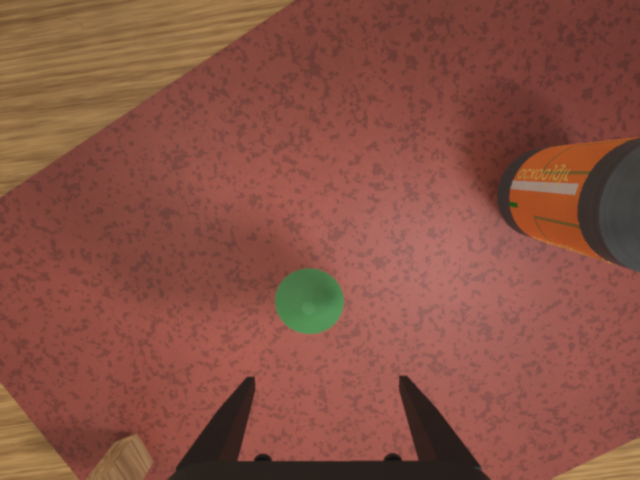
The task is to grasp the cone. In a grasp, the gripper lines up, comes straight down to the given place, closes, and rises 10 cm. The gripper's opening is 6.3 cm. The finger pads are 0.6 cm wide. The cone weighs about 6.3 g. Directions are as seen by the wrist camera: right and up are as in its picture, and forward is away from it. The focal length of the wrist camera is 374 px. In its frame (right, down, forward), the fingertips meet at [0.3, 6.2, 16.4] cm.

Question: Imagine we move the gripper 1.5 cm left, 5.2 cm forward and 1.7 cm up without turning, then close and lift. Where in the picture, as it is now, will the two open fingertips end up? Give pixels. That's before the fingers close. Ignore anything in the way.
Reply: [245, 319] and [354, 318]

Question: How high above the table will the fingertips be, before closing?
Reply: 2.1 cm

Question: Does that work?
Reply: No.

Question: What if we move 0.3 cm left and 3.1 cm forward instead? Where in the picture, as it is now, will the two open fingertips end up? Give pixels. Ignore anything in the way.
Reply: [259, 360] and [380, 359]

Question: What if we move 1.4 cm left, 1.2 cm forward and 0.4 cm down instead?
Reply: [230, 380] and [363, 379]

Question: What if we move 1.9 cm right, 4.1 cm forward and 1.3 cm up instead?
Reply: [303, 331] and [418, 330]

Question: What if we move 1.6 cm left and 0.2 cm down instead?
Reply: [218, 386] and [361, 385]
